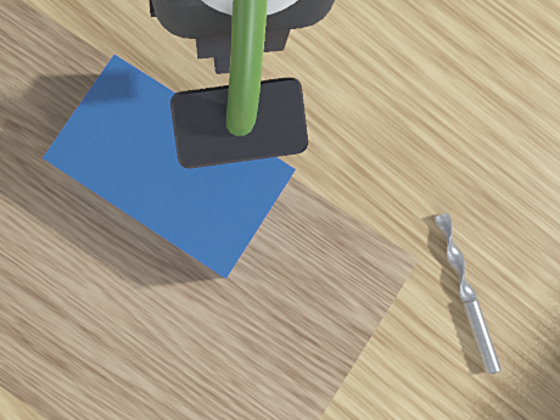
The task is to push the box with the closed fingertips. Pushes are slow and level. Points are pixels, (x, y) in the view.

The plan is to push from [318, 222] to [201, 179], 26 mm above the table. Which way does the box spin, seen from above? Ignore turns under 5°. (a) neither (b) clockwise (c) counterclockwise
a
